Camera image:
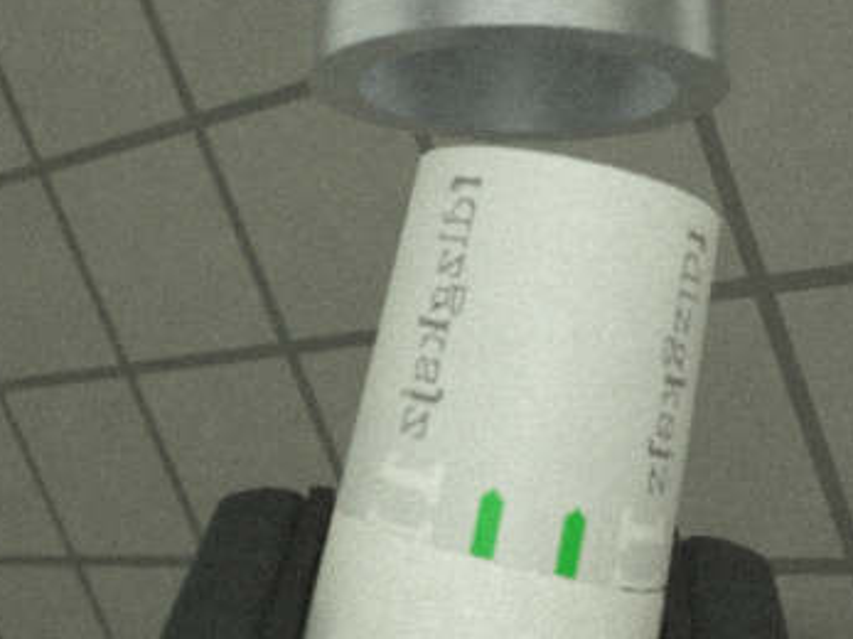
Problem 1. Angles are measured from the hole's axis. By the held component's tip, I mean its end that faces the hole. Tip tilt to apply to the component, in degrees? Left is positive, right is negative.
+11°
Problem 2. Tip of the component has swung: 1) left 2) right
2
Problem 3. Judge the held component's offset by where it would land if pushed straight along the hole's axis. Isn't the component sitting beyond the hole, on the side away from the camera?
Yes
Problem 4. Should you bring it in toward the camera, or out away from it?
In toward the camera
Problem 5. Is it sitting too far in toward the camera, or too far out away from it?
Too far out away from it
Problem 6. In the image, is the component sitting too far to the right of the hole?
Yes
